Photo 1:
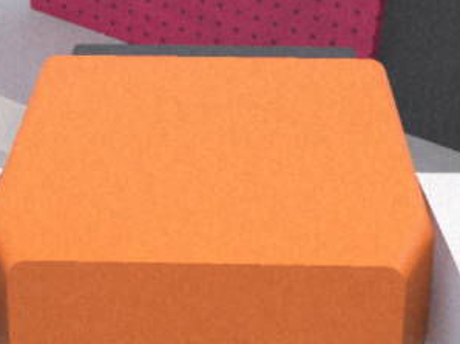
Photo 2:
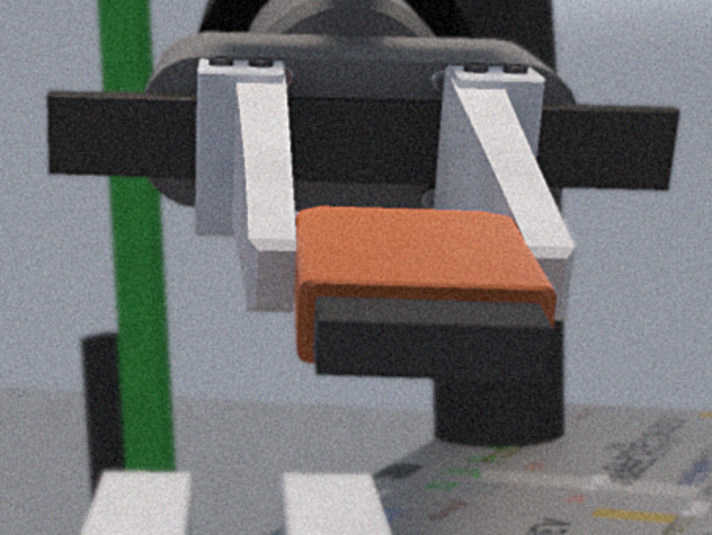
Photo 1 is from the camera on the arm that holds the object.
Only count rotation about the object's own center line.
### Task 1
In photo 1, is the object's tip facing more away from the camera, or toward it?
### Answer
away

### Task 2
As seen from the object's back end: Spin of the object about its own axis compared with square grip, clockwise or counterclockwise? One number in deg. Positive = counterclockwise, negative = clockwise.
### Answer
0
